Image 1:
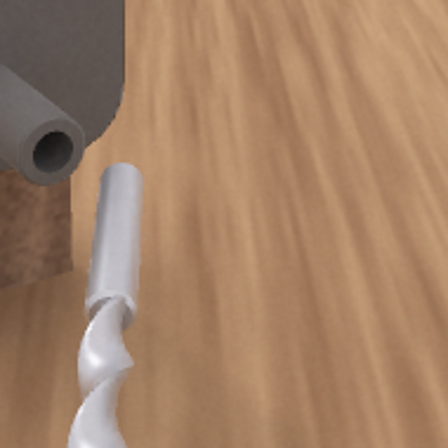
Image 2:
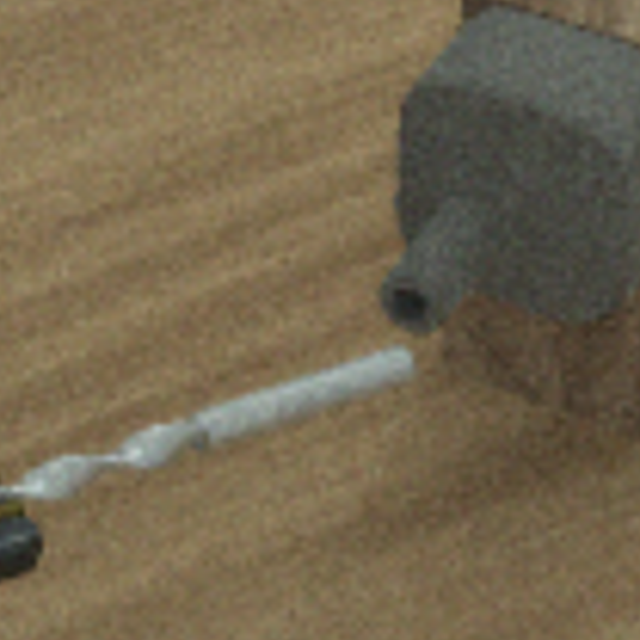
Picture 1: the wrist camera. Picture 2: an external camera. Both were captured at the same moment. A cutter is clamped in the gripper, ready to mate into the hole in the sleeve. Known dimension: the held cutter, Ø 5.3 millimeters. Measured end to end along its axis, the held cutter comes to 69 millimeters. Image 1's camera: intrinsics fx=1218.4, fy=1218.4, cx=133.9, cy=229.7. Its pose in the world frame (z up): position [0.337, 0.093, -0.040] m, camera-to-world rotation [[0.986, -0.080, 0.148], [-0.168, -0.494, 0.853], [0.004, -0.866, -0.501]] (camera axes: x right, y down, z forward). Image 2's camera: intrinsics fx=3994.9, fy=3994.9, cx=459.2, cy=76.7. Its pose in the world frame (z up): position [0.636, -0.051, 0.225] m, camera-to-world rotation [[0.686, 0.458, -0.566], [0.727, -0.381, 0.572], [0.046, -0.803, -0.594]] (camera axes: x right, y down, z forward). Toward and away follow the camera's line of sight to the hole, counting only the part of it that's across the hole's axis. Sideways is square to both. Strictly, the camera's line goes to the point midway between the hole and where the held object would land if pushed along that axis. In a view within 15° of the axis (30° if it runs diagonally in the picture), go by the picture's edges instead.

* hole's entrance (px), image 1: (53, 152)
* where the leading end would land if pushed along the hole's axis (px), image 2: (440, 322)
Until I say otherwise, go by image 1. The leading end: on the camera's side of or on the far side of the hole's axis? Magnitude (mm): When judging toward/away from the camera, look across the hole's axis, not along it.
3.7 mm to the far side
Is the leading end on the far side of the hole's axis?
yes
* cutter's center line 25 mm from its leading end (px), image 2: (237, 420)
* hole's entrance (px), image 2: (409, 305)
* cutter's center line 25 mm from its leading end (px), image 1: (113, 284)
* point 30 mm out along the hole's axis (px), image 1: (180, 260)
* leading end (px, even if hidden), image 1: (122, 180)
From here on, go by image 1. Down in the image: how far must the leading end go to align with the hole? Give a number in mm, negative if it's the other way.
2.7
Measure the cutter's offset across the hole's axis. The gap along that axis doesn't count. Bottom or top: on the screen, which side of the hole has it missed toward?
top
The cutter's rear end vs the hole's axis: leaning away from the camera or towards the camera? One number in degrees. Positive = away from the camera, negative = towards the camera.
-24.7
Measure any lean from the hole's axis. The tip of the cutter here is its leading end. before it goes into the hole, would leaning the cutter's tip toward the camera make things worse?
no
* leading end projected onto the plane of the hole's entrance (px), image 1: (84, 150)
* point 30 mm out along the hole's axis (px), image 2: (302, 440)
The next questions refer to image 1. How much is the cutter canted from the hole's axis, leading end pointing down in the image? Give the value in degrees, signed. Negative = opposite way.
-21.2
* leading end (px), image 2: (407, 363)
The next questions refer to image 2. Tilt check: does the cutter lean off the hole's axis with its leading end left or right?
right
